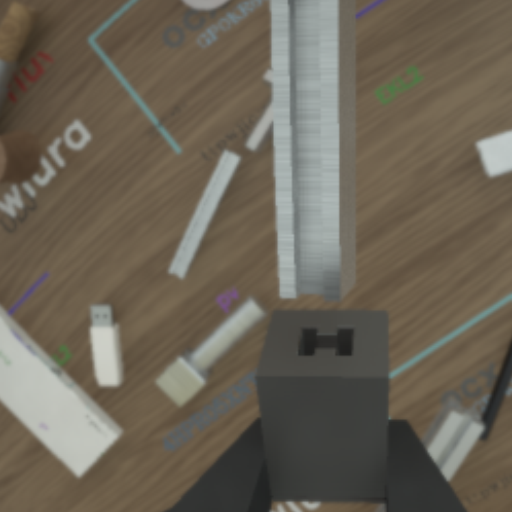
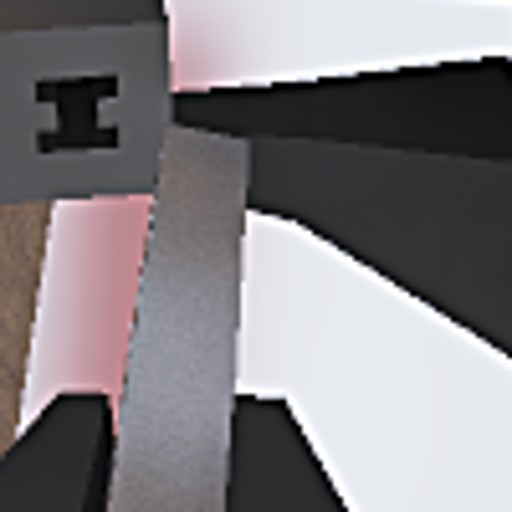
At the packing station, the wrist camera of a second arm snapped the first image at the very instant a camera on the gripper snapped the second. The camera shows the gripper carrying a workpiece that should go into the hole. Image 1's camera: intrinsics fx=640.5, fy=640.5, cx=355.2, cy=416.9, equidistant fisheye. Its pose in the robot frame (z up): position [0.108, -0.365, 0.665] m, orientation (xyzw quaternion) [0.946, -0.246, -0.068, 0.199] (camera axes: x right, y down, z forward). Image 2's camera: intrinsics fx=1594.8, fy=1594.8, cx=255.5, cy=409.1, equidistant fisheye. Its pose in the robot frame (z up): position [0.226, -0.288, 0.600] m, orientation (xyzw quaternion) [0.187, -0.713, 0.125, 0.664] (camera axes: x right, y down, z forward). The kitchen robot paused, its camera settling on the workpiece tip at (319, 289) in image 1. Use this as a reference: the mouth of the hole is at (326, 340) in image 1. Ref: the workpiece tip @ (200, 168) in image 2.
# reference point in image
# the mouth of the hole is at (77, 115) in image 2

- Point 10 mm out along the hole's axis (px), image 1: (324, 287)
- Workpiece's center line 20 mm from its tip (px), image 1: (316, 145)
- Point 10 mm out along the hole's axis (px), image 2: (81, 154)
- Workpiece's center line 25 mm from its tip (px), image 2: (186, 293)
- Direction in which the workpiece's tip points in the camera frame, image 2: [0.02, -0.57, 0.82]
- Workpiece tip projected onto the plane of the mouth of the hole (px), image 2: (183, 106)
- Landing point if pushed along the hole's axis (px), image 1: (323, 382)

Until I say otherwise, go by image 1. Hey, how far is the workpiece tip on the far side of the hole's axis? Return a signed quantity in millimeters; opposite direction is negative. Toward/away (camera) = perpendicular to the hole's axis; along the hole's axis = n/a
-11.8

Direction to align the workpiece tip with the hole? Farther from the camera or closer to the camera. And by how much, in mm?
11.8 mm farther

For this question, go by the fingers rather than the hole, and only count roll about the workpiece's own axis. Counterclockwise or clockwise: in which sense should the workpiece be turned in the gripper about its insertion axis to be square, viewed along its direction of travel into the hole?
Counterclockwise

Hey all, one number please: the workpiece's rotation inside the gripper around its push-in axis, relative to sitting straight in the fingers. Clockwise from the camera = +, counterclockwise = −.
12°

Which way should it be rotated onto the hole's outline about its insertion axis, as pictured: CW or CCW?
CCW

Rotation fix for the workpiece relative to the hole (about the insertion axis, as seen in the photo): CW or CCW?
CCW

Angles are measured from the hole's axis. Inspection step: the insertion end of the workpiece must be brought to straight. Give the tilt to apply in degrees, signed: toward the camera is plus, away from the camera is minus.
-10°

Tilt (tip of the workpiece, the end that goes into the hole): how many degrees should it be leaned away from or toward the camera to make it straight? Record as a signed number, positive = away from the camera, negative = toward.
10°
